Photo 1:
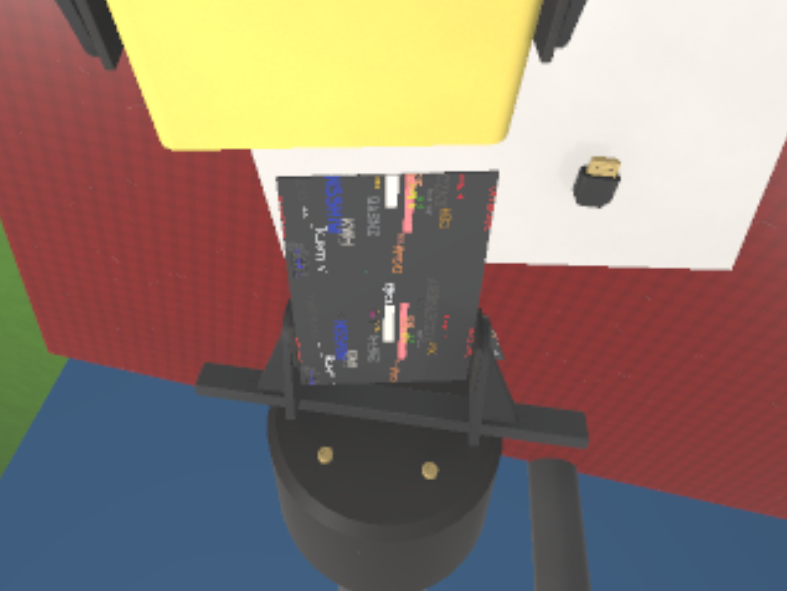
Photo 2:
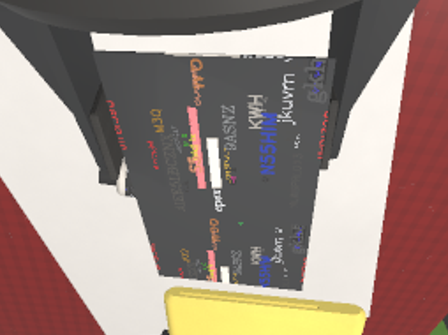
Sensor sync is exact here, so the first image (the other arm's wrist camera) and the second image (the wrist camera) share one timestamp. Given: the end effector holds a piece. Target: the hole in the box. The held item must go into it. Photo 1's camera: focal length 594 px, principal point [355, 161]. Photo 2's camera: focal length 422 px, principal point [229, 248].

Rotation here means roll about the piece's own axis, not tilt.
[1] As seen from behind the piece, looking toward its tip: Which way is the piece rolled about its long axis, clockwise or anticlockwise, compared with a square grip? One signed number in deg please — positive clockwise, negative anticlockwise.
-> +10.3
